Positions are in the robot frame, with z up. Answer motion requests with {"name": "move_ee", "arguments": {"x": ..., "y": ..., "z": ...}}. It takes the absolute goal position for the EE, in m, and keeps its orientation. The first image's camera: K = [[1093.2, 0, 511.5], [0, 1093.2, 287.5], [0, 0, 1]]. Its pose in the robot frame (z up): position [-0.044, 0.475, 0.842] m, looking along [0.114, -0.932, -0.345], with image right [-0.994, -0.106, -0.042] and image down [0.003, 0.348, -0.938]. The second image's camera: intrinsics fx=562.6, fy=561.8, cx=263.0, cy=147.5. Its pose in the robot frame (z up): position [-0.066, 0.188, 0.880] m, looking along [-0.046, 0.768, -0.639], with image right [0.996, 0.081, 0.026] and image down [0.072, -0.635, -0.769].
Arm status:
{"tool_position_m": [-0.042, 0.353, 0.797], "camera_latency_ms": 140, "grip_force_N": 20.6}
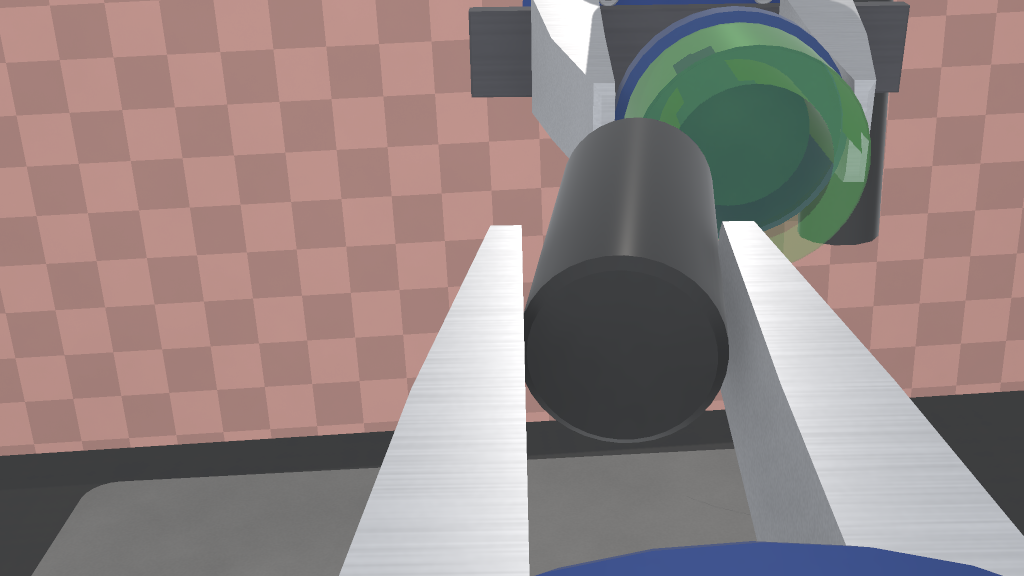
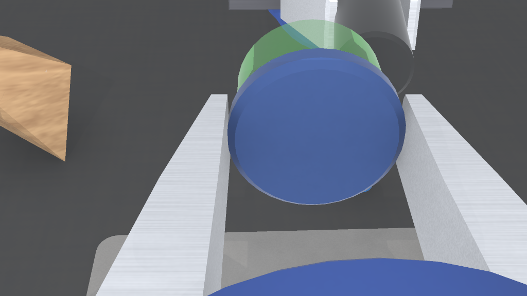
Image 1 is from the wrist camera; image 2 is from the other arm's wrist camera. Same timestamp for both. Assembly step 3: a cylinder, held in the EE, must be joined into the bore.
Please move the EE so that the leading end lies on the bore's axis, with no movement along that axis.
{"name": "move_ee", "arguments": {"x": -0.060, "y": 0.352, "z": 0.797}}
